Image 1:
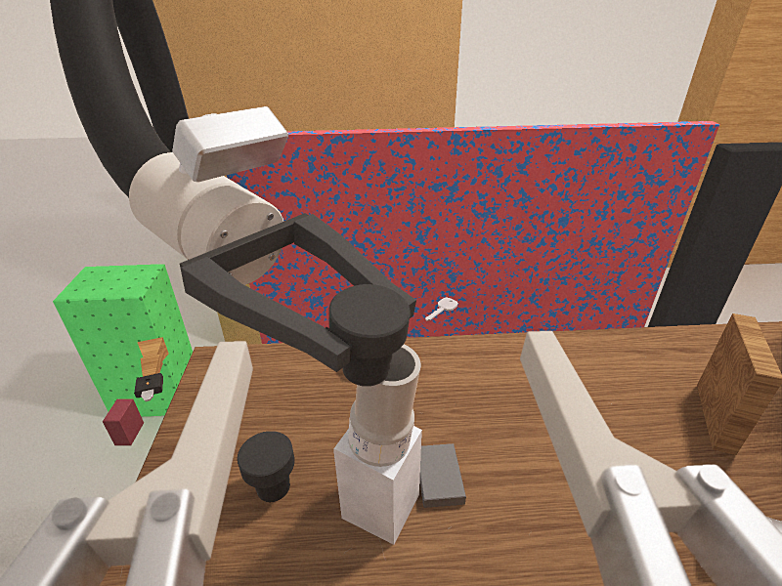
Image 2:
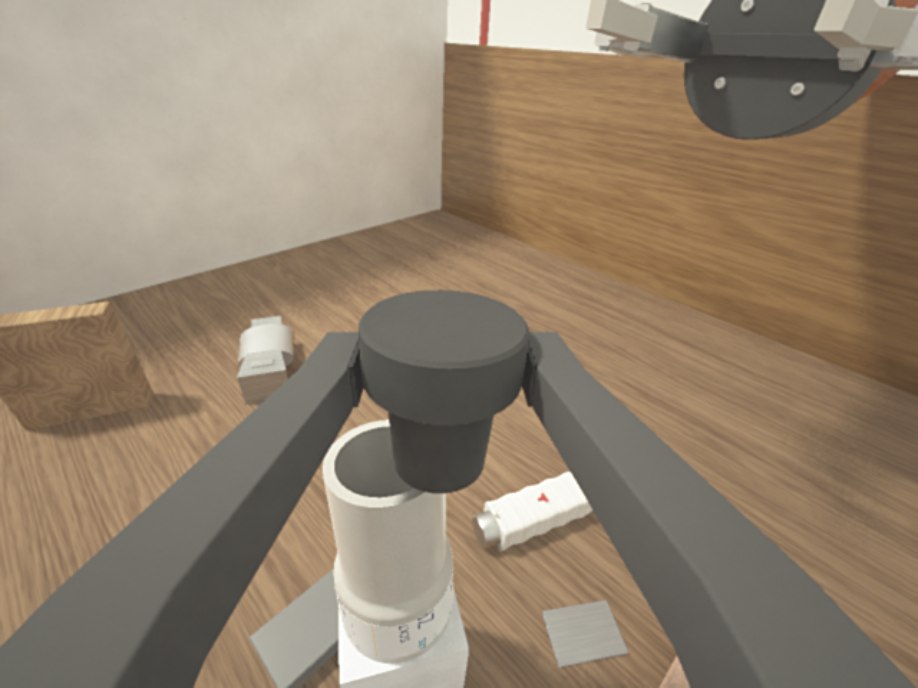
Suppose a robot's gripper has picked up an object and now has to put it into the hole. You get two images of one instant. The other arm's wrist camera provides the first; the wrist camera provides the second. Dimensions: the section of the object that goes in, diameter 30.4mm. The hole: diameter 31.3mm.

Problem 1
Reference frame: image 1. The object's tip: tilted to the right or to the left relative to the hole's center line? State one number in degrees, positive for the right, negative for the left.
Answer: 1

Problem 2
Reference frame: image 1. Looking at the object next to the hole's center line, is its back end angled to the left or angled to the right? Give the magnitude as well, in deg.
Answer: left, 1 degree
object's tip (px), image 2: (439, 458)
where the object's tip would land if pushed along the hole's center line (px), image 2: (439, 468)
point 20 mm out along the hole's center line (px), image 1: (393, 337)
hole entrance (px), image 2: (385, 458)
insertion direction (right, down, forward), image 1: [-0.10, 0.79, 0.60]
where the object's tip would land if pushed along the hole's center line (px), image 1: (365, 372)
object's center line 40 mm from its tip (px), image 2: (444, 342)

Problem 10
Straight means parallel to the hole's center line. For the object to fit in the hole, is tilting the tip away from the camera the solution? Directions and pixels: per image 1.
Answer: No
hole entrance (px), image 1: (389, 361)
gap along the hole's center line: 4.1 mm

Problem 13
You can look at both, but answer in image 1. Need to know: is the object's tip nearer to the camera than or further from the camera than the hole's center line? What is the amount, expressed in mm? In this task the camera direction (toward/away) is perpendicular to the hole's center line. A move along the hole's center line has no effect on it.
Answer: nearer, 11.2 mm
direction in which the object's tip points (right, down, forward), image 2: [-0.05, 0.87, 0.48]
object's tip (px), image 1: (366, 368)

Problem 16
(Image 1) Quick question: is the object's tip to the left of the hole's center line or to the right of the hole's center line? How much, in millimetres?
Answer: left, 13.7 mm
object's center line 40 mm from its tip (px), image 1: (369, 317)
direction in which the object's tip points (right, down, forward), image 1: [-0.08, 0.78, 0.62]

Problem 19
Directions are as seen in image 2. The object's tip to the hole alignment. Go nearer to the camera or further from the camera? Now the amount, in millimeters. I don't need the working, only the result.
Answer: further, 6.1 mm

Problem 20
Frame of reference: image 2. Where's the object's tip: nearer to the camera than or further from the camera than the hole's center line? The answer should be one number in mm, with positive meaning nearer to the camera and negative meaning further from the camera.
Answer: 6.1

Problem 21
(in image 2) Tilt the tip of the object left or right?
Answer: Right

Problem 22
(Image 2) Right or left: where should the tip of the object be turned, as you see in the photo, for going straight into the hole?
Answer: right

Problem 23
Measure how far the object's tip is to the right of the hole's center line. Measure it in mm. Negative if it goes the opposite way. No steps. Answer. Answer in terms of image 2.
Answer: 16.6

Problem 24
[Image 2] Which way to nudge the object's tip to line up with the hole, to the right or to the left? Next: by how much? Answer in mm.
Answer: left, 16.6 mm
